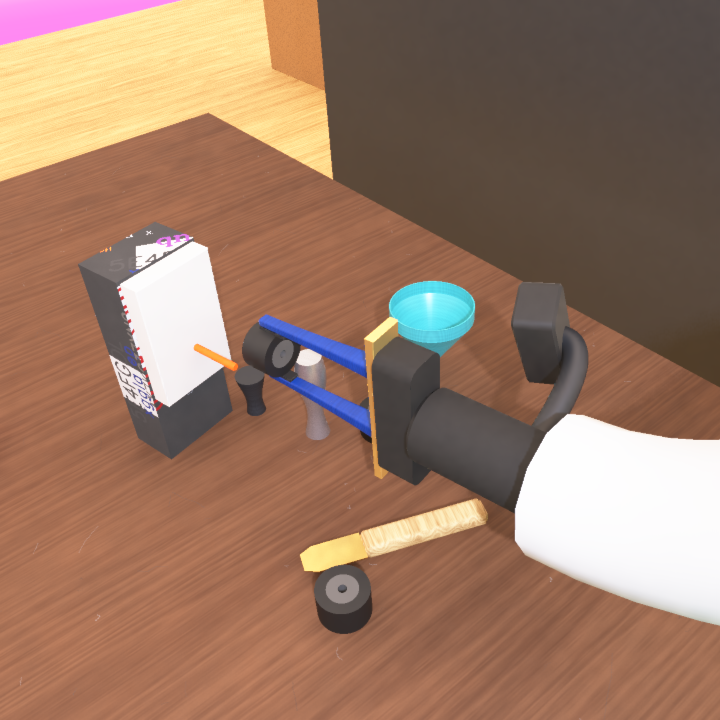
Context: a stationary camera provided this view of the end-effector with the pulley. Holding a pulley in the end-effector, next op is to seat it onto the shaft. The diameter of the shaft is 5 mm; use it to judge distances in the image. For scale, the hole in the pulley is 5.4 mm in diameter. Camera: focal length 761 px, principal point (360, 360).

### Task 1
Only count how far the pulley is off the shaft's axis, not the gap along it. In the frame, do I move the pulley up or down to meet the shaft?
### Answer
down

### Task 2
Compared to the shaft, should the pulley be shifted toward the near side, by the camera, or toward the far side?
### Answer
Toward the near side, 9 mm.

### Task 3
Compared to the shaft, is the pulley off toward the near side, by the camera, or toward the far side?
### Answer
Toward the far side, 9 mm.
